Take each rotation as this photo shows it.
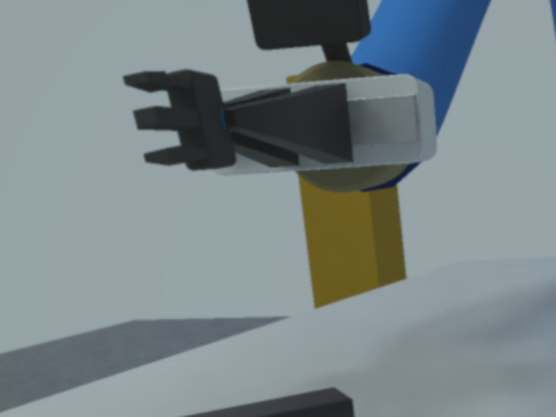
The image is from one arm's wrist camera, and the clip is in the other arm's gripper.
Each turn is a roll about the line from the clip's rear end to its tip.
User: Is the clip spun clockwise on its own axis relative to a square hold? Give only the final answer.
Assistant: No
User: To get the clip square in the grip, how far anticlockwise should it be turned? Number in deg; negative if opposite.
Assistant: -6.3
